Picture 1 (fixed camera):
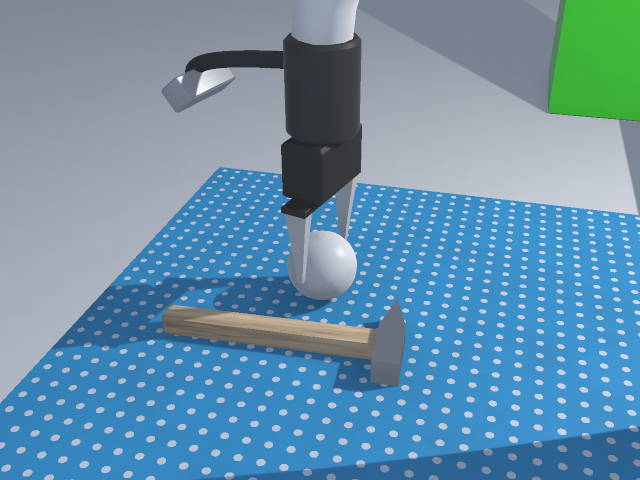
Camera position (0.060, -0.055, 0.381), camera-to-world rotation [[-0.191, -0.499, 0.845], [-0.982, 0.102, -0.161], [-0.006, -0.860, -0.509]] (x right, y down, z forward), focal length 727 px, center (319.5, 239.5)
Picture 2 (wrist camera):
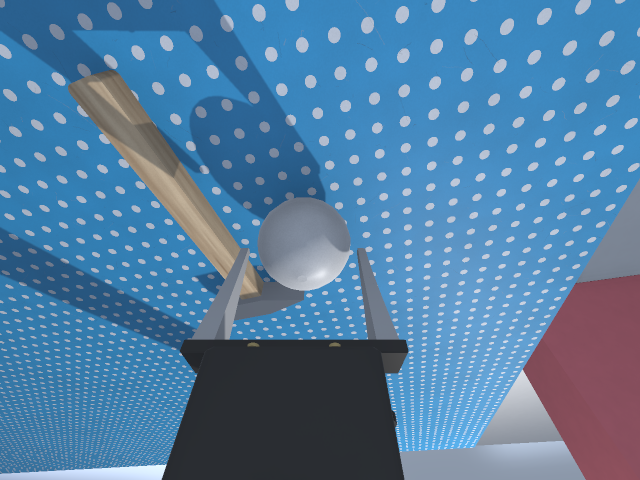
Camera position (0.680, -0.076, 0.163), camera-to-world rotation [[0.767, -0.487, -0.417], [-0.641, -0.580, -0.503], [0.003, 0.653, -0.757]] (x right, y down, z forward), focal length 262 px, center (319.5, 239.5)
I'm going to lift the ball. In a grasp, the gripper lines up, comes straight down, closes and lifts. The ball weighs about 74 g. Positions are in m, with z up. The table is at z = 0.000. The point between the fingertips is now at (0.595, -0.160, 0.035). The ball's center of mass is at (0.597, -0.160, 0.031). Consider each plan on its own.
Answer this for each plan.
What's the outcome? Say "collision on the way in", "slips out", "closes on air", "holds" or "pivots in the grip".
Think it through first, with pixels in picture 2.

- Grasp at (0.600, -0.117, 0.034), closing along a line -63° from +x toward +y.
Open fingertips: (194, 181) and (315, 223)
Their height above the table: 0.034 m
Way in: a finger hits the ball at (316, 246).
Answer: collision on the way in

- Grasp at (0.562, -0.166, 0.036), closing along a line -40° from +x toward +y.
Open fingertips: (224, 276) and (323, 276)
Their height above the table: 0.036 m
Way in: a finger hits the ball at (323, 281).
Answer: collision on the way in

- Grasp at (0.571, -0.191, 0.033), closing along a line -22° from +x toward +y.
Open fingertips: (264, 294) and (352, 276)
Their height above the table: 0.033 m
Way in: clear.
Between the pads: nothing. They close 0.006 m to the side of it.
Answer: closes on air
